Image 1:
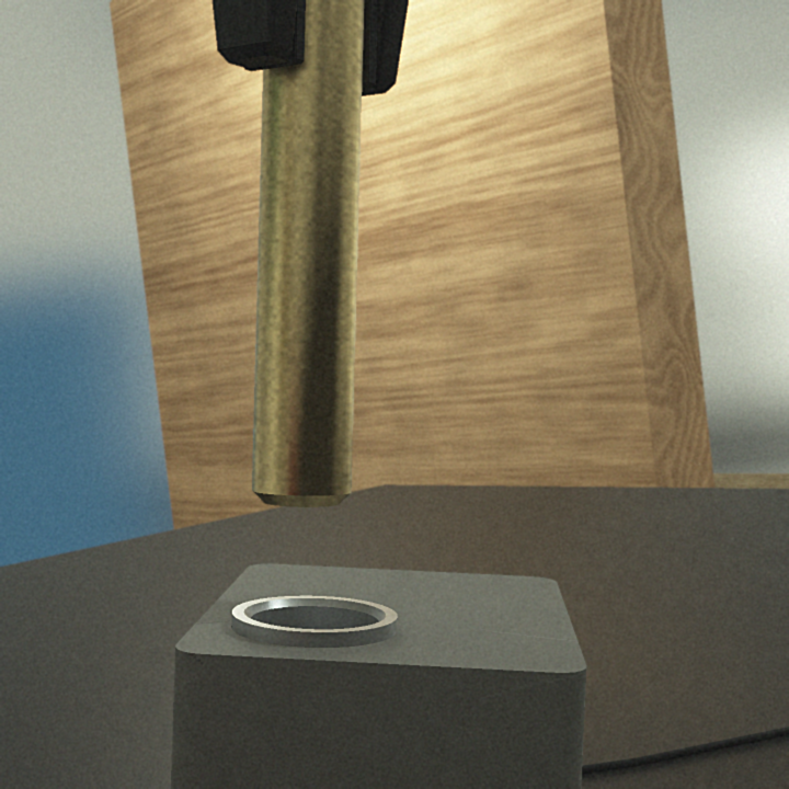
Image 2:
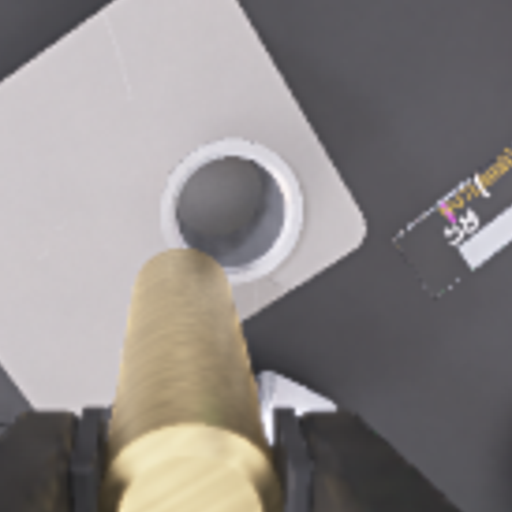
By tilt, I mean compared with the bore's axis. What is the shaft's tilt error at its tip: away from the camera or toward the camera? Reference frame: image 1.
The tip is off by 2° toward the camera.

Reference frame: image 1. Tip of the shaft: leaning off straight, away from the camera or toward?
Toward

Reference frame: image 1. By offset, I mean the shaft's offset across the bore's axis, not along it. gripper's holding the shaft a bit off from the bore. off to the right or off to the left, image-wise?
to the left

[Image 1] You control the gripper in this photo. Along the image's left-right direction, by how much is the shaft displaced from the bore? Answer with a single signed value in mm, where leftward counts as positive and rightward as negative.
+2.8 mm

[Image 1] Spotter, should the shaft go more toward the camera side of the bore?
Yes

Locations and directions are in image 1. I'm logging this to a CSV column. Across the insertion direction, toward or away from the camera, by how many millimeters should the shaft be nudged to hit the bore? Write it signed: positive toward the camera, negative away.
14.5

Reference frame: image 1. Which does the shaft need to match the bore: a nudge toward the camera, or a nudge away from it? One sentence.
It needs a nudge toward the camera.
